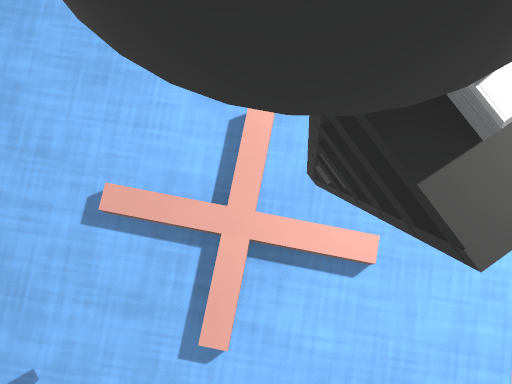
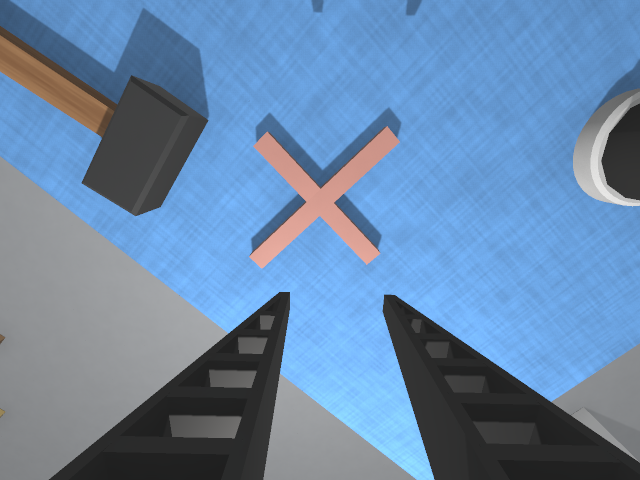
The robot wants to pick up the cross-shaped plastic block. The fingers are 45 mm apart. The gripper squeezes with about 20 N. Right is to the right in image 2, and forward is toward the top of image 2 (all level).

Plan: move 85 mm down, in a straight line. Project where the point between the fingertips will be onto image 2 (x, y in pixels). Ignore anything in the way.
(330, 246)

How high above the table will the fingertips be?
43 mm

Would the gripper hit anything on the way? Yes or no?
No

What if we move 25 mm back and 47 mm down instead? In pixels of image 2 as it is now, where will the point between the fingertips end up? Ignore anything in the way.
(332, 299)

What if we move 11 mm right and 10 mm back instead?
(358, 319)
